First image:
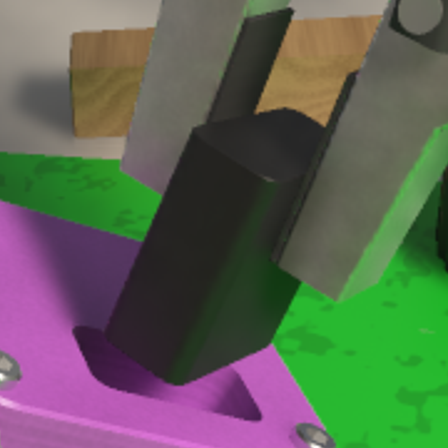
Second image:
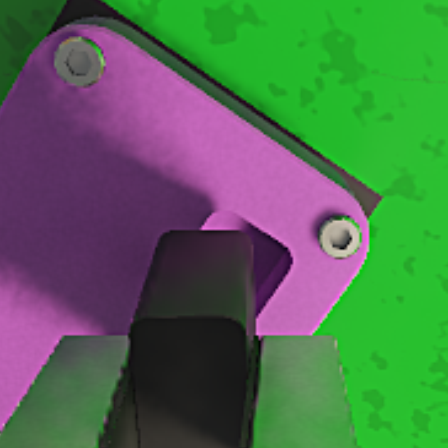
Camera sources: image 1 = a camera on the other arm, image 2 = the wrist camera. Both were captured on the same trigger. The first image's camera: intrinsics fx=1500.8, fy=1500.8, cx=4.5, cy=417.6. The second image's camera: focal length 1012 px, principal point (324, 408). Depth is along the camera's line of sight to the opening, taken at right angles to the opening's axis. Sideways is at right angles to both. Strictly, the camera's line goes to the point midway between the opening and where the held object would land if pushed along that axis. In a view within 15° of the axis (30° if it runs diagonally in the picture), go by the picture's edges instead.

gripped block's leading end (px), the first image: (188, 339)
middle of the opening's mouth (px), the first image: (168, 373)
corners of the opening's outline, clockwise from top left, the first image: (66, 321), (232, 363), (269, 425), (96, 385)
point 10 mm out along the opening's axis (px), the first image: (205, 311)
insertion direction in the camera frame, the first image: [-0.41, 0.76, 0.50]
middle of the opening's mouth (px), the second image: (209, 304)
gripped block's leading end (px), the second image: (208, 317)
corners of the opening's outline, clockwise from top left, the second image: (218, 202), (300, 255), (200, 398), (119, 351)
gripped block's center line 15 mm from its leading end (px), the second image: (201, 366)
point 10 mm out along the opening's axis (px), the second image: (209, 328)
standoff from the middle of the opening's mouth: 6 mm
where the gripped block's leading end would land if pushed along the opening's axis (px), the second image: (209, 304)
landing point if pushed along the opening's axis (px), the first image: (167, 373)
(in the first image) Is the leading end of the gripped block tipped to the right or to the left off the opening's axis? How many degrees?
right, 5°
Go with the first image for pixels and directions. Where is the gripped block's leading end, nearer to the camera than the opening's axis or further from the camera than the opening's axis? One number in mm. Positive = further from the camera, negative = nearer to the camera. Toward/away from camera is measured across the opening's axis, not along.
0
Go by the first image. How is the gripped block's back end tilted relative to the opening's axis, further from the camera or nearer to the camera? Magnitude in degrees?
nearer, 3°
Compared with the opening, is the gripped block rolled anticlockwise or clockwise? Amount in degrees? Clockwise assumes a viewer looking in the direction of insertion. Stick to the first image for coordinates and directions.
anticlockwise, 35°
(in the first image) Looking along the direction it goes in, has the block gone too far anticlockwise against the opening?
Yes
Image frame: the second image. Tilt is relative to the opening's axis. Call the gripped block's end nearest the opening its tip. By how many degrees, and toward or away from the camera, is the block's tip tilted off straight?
4 degrees, toward the camera.
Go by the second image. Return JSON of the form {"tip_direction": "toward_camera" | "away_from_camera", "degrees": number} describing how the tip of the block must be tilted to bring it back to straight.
{"tip_direction": "away_from_camera", "degrees": 4}
